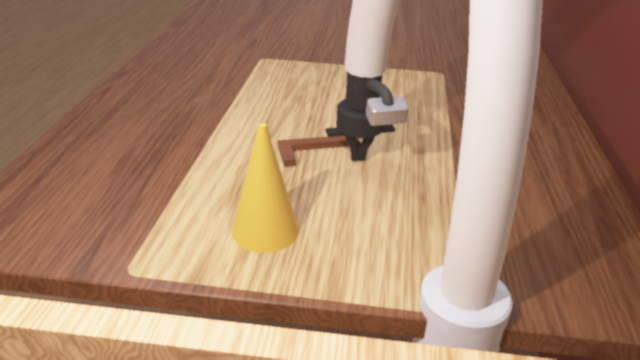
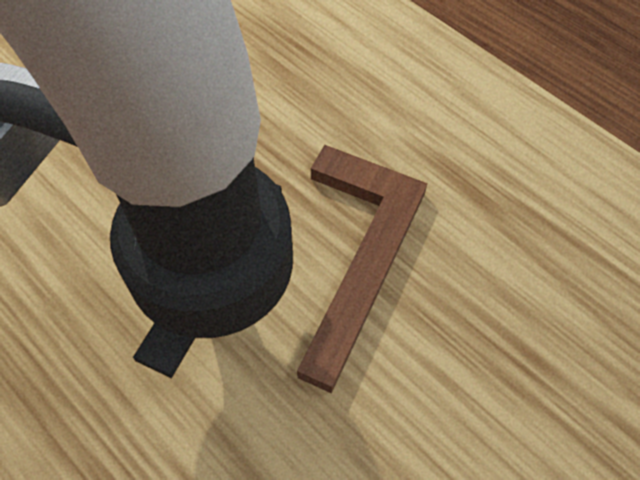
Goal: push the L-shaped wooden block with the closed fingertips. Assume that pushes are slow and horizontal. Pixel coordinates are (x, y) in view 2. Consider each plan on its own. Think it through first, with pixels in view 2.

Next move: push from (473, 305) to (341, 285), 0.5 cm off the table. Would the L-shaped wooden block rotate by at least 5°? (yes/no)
Center of mass: (362, 247)
Looking along the push, its line passes 2.3 cm left of the center of mass.
Pushing on the left turns it clockwise.
Answer: yes

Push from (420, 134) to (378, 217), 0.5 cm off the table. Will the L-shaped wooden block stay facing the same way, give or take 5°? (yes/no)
Center of mass: (362, 247)
The line of the push goes through the center of mass.
That leaves almost no lever to turn it.
Answer: yes

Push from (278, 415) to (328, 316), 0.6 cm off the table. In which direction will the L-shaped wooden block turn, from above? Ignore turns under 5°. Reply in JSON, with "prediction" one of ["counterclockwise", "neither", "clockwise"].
Center of mass: (362, 247)
The line of the push goes through the center of mass.
That leaves almost no lever to turn it.
Answer: {"prediction": "neither"}

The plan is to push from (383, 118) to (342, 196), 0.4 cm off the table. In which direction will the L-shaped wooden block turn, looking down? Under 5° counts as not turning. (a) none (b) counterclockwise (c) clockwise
Center of mass: (362, 247)
Looking along the push, its line passes 2.3 cm right of the center of mass.
Pushing on the right turns it counterclockwise.
Answer: b

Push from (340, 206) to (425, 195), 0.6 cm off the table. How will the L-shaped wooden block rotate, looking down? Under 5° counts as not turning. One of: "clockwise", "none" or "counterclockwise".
Center of mass: (362, 247)
Looking along the push, its line passes 2.6 cm left of the center of mass.
Pushing on the left turns it clockwise.
Answer: clockwise

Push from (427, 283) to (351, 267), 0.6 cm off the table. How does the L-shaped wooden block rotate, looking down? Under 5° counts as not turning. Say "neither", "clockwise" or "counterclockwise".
Center of mass: (362, 247)
Looking along the push, its line passes 1.3 cm left of the center of mass.
Pushing on the left turns it clockwise.
Answer: clockwise
